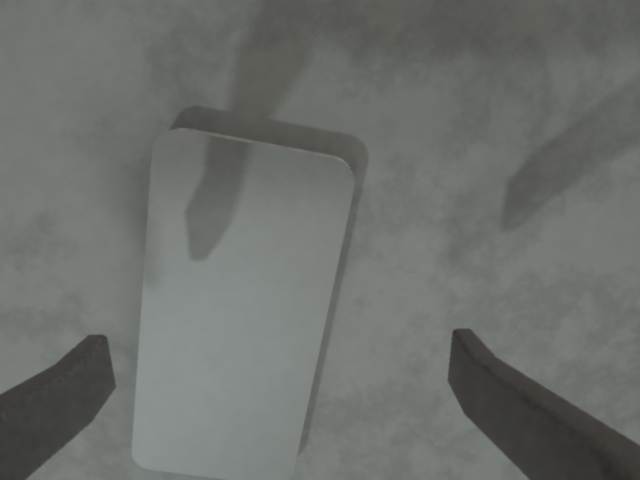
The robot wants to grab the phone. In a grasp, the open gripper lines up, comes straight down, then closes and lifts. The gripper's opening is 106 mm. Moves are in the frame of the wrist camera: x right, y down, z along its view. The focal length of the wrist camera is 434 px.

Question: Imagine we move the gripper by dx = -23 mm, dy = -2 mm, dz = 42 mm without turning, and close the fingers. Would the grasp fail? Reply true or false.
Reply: false
